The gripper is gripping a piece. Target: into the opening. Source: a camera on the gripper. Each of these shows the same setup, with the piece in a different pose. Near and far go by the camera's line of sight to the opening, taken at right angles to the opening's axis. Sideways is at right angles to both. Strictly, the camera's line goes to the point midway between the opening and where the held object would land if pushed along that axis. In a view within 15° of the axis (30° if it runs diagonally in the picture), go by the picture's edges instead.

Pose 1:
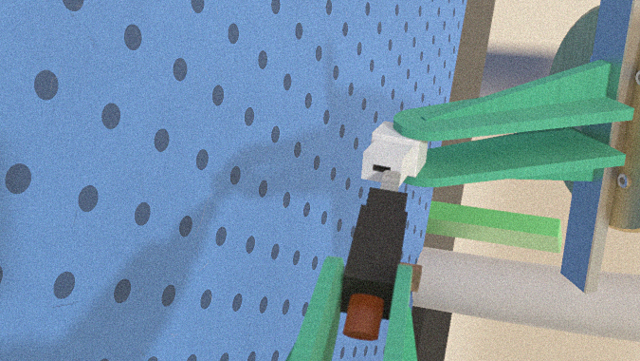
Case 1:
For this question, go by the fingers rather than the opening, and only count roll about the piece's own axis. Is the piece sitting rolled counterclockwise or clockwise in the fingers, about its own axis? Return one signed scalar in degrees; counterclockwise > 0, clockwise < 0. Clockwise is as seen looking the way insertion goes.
-3
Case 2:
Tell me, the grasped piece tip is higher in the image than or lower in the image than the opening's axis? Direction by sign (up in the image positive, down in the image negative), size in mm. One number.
0
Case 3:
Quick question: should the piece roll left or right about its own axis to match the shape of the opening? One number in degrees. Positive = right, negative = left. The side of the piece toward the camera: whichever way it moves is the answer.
-4
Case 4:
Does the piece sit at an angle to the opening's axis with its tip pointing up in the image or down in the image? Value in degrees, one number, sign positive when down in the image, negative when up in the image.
-14

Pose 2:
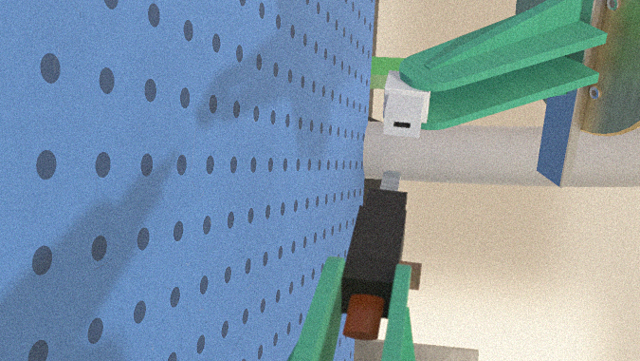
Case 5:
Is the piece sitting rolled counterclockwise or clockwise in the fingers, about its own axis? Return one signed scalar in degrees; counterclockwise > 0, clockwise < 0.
0
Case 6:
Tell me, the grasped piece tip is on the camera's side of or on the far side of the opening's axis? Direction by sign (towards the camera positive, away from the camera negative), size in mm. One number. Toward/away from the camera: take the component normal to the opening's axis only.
0
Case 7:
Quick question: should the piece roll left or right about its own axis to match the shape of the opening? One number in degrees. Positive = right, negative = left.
0
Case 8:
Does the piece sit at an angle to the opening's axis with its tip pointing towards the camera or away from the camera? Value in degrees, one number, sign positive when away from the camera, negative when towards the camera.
0

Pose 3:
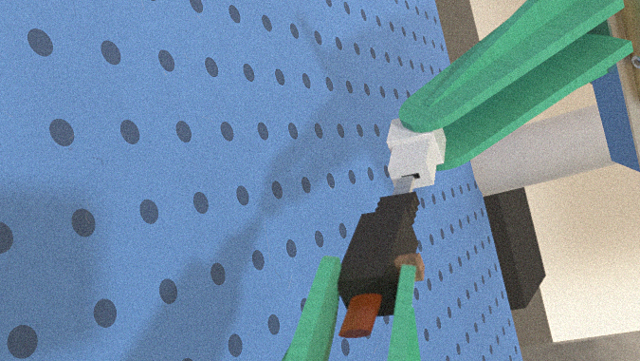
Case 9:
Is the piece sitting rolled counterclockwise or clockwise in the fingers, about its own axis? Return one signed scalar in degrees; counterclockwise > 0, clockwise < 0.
+22
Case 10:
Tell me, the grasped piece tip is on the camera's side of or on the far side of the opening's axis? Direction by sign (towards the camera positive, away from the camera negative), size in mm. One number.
+2
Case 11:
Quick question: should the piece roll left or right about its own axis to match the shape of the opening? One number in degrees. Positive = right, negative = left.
0
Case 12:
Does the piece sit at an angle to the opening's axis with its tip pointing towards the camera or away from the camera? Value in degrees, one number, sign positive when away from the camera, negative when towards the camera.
+2

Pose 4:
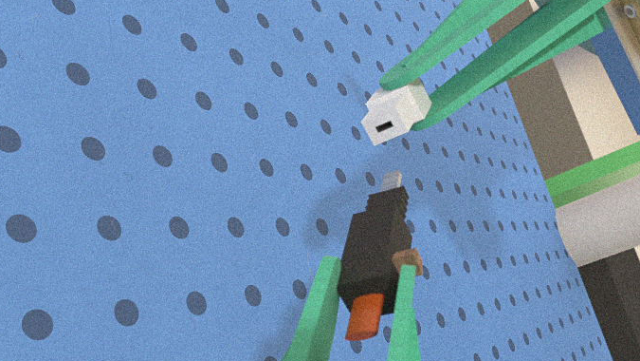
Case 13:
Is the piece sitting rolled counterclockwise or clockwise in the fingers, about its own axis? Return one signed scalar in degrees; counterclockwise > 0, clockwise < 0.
+25
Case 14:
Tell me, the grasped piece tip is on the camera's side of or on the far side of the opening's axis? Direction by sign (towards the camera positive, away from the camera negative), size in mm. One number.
-6
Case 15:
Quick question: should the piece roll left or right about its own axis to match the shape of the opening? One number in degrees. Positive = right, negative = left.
-8
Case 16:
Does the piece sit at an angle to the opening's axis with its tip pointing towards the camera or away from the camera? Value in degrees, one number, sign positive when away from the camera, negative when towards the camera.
-4
